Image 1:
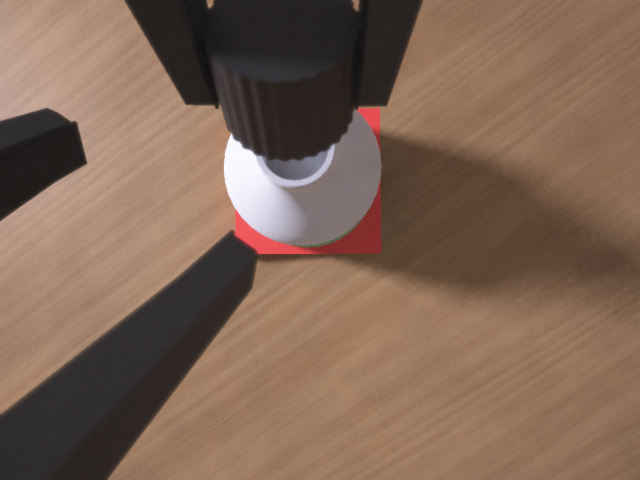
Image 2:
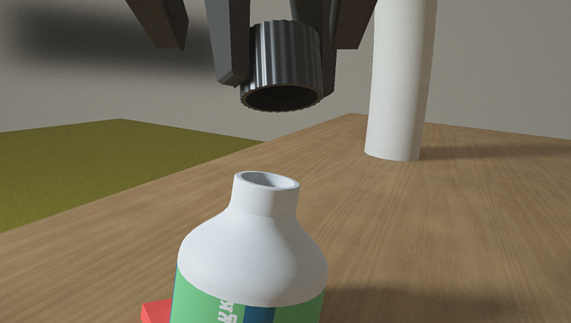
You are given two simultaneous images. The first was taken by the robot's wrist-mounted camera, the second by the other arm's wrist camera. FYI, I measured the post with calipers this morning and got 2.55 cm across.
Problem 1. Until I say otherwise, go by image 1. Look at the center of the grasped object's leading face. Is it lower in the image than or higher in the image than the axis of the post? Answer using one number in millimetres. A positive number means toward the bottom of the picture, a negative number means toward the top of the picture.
-1.8
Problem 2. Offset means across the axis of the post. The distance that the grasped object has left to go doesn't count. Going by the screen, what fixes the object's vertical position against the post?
Bring it lower
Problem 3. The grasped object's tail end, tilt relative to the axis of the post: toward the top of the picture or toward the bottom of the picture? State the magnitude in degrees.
up, 25 degrees
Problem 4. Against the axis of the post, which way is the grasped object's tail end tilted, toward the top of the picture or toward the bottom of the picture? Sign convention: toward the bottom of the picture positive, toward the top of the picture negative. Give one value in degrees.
-25
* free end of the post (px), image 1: (294, 146)
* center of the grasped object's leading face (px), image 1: (289, 108)
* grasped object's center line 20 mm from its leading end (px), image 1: (282, 38)
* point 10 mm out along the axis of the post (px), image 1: (291, 137)
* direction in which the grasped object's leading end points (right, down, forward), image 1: [0.01, 0.45, 0.89]
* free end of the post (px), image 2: (267, 179)
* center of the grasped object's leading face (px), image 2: (281, 99)
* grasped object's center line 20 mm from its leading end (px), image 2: (279, 50)
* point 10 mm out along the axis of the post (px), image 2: (272, 153)
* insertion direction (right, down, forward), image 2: [-0.17, 0.97, 0.18]
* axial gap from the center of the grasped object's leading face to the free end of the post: 30.7 mm
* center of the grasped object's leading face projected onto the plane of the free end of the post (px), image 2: (268, 178)
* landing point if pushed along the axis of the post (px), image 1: (299, 140)
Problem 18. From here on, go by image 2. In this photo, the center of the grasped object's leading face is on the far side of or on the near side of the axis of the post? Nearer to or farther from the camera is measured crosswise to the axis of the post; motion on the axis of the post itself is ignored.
far side
